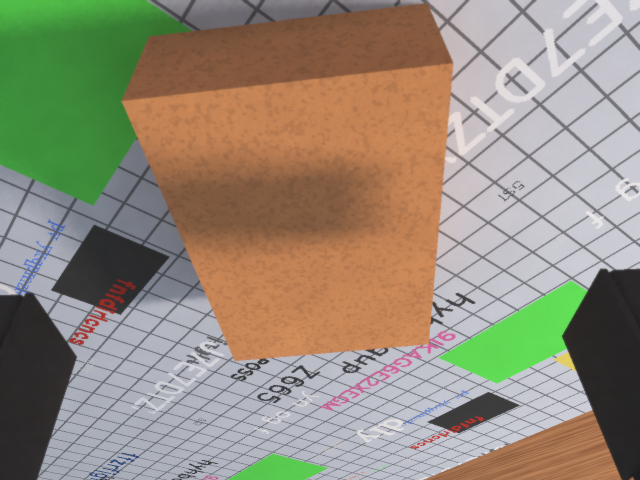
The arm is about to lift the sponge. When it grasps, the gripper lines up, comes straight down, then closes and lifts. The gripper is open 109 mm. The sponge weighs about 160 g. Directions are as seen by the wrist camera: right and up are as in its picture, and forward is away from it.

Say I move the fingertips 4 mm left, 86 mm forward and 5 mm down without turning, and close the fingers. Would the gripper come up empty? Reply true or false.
false

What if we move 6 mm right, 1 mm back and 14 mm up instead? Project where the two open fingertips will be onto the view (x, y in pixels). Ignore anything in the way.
[84, 258] and [609, 236]

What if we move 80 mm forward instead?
[169, 289] and [468, 277]
